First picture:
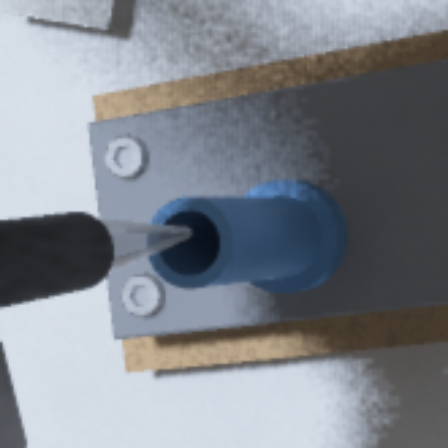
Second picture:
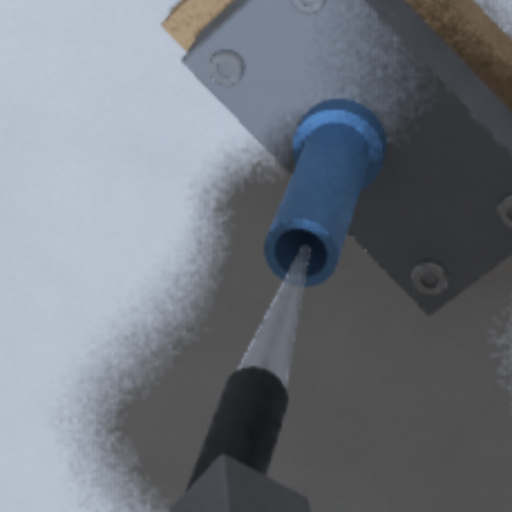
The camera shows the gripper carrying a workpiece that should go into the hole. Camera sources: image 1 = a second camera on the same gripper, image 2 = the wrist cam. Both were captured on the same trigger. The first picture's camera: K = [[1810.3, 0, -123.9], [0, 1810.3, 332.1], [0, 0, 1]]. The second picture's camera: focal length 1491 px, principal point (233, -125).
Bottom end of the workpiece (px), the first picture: (186, 233)
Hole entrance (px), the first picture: (188, 242)
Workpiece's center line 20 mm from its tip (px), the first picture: (119, 244)
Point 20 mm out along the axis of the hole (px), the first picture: (115, 247)
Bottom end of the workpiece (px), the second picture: (305, 248)
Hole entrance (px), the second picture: (300, 253)
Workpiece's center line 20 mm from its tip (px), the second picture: (275, 337)
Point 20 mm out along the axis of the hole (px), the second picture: (270, 335)
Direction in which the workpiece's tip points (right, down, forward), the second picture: [0.23, -0.31, 0.92]
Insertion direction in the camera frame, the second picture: [0.22, -0.26, 0.94]
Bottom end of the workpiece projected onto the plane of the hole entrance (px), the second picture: (306, 247)
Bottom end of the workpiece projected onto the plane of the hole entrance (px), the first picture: (186, 232)
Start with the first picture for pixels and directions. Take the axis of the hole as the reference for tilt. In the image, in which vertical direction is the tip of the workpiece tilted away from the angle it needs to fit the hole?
Up
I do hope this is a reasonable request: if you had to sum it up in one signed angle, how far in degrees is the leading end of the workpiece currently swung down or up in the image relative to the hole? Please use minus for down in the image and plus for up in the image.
+2°
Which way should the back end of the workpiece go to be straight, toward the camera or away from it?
Away from the camera, by 2°.
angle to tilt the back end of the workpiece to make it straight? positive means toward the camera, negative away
-2°
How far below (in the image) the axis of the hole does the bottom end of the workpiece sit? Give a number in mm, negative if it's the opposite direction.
-1.1
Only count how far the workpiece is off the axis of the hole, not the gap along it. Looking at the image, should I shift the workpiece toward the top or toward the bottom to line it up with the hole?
Shift it toward the bottom of the image.
